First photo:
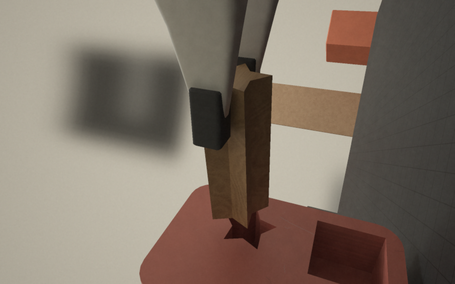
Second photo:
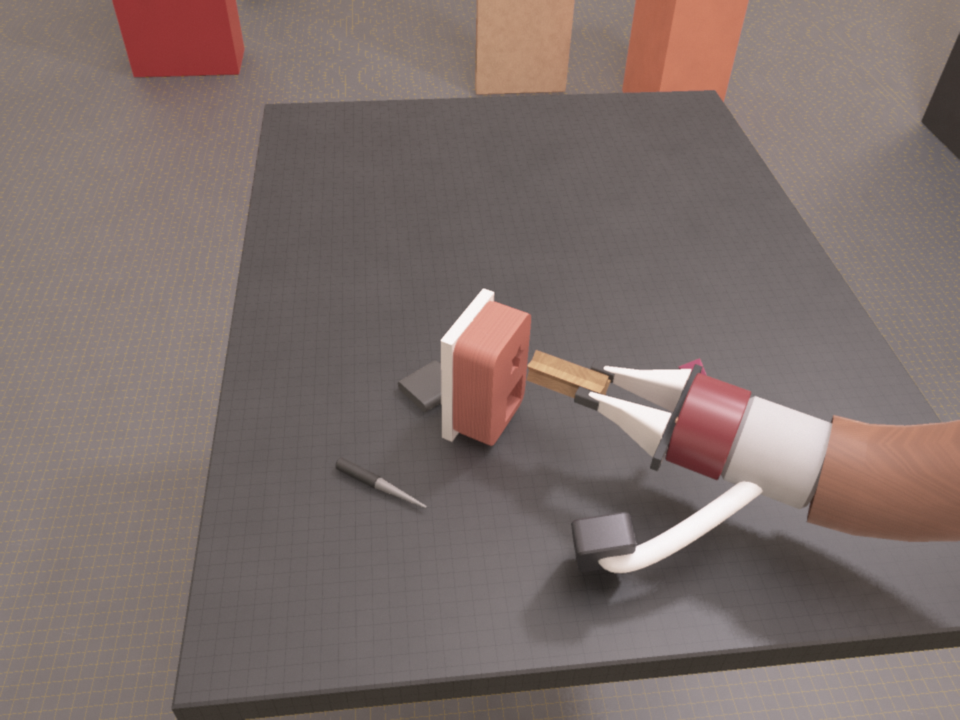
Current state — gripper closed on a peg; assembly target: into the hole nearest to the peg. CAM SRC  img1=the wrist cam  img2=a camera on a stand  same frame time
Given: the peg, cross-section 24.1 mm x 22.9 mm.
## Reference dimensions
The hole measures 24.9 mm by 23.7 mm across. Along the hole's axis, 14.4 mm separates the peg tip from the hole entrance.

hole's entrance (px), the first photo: (247, 226)
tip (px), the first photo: (238, 206)
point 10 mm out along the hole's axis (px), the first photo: (248, 210)
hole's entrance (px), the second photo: (517, 359)
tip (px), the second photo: (532, 364)
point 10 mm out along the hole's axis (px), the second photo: (529, 363)
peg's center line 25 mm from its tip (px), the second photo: (563, 376)
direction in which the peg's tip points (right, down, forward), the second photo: [-0.88, -0.33, 0.35]
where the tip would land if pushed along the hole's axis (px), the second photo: (515, 358)
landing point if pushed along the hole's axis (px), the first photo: (238, 229)
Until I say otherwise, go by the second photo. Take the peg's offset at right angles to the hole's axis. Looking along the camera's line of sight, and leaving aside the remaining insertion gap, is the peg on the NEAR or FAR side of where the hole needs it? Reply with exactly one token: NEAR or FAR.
NEAR
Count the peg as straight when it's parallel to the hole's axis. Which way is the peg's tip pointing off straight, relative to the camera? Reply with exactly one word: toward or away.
away
